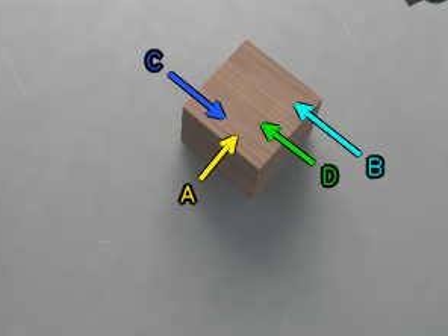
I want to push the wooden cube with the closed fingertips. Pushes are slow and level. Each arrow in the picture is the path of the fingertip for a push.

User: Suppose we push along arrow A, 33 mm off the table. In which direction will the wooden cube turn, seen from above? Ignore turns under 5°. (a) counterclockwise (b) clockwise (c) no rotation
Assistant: c

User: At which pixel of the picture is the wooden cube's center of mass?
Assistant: (249, 120)

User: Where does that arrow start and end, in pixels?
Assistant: From (201, 178) to (234, 138)
